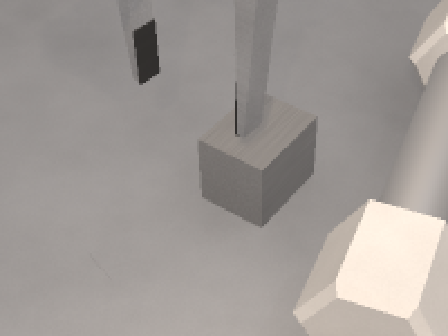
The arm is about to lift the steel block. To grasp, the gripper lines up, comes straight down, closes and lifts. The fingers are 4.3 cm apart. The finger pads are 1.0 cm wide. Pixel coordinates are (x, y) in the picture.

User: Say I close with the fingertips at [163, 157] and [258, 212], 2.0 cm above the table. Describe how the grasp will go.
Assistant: The fingers miss it, and close on air.
